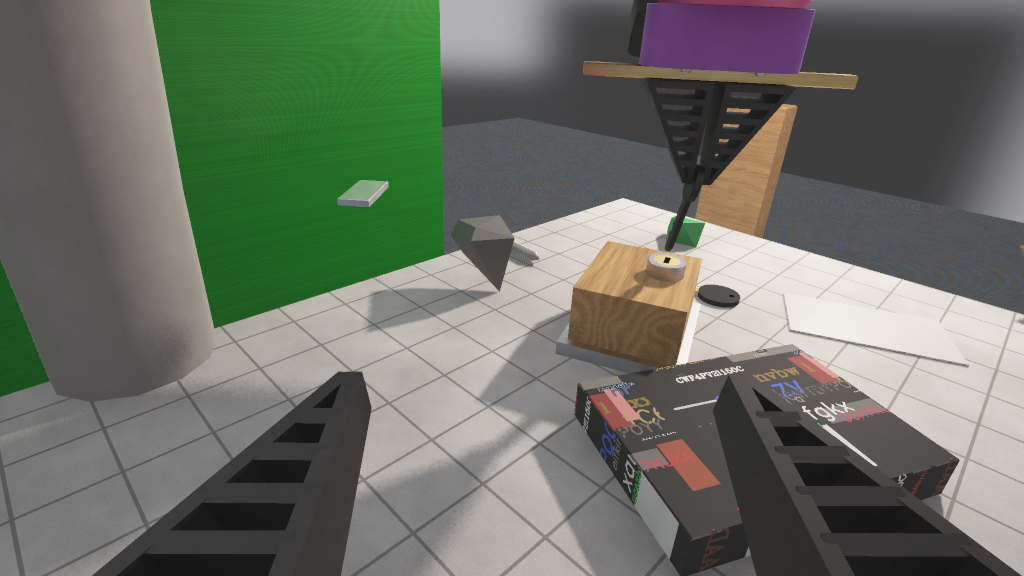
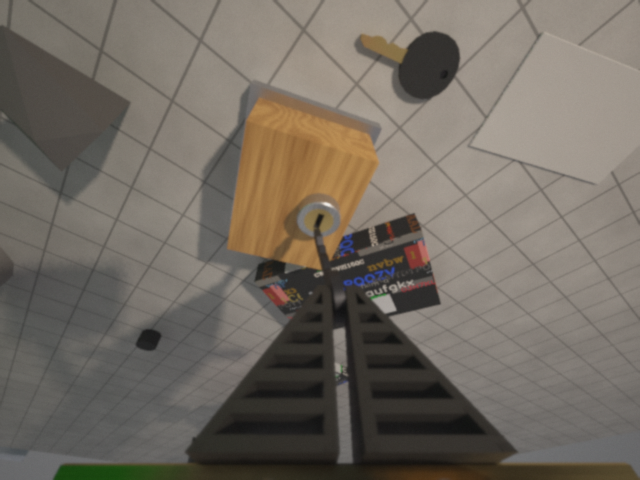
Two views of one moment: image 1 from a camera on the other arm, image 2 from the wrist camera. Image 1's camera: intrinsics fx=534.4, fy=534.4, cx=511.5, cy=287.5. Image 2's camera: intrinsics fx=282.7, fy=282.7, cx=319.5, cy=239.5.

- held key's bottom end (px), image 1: (667, 250)
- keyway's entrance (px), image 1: (667, 260)
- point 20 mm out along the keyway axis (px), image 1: (673, 227)
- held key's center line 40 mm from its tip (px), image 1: (693, 182)
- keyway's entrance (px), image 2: (318, 221)
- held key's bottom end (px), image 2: (316, 230)
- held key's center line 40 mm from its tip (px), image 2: (334, 297)
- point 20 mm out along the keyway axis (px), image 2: (318, 248)
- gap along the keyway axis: 6 mm
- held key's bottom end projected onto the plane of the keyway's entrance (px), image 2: (316, 222)
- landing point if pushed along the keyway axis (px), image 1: (665, 260)
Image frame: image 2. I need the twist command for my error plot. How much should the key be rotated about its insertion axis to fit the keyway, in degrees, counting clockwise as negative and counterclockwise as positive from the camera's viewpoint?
-17°
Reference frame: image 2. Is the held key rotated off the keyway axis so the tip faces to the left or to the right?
left
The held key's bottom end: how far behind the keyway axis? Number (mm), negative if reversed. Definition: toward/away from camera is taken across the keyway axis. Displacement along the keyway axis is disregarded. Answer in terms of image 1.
-1
